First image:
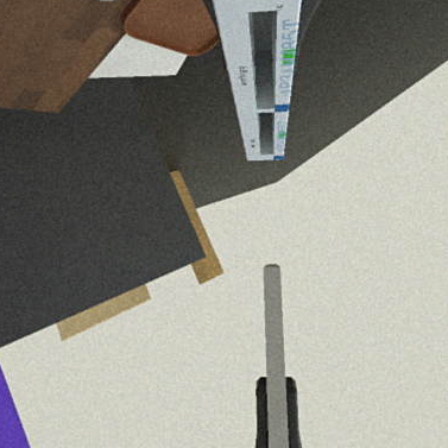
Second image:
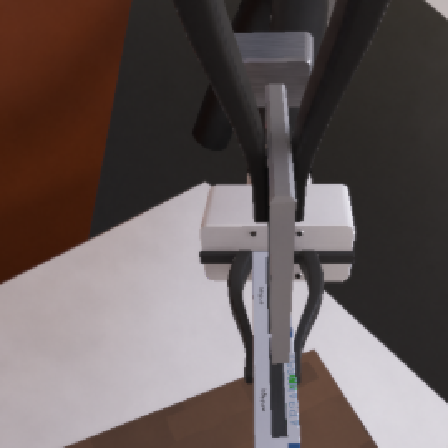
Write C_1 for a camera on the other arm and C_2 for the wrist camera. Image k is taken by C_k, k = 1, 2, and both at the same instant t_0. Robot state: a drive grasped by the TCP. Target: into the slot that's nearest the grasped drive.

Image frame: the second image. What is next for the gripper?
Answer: It's lined up and straight, so slide it straight in.

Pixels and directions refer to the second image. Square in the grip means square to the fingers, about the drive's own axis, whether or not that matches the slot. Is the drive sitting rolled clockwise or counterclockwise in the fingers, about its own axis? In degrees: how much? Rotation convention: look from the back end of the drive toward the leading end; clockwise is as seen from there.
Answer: 0°

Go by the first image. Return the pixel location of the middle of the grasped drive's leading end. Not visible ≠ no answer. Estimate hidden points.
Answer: (271, 264)

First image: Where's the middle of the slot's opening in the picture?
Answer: (266, 136)

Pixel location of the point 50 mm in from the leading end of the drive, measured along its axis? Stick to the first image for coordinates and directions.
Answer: (276, 388)

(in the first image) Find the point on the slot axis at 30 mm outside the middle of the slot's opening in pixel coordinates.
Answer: (268, 195)

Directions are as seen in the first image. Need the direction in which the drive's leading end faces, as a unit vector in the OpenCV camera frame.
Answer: [-0.02, -0.96, 0.28]

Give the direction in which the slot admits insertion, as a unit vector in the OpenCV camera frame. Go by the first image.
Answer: [-0.02, -0.96, 0.28]

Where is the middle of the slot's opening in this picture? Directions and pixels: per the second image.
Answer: (277, 384)

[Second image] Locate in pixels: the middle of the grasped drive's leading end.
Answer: (277, 306)

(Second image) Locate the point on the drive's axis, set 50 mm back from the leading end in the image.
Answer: (278, 209)

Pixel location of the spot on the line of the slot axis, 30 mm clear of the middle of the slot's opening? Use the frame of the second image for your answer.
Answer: (277, 351)

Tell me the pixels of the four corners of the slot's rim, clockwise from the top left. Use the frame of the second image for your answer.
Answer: (268, 337), (282, 337), (287, 437), (271, 437)

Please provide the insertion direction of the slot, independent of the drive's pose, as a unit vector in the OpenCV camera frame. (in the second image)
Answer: [0.03, 0.58, 0.82]

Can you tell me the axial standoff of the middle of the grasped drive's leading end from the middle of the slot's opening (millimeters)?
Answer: 62.3 mm

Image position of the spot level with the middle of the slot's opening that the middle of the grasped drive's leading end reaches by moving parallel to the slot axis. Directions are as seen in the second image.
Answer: (277, 384)

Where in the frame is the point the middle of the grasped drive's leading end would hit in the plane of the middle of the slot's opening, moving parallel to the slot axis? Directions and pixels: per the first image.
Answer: (266, 136)
